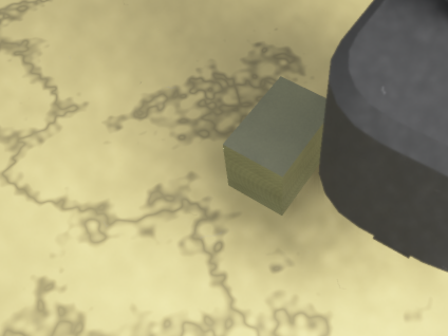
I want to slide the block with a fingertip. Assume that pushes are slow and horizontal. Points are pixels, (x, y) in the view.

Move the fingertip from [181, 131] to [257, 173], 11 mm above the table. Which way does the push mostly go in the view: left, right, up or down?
right

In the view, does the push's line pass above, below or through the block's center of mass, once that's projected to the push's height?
Below it

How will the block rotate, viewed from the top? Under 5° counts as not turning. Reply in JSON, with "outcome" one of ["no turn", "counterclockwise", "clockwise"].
{"outcome": "counterclockwise"}
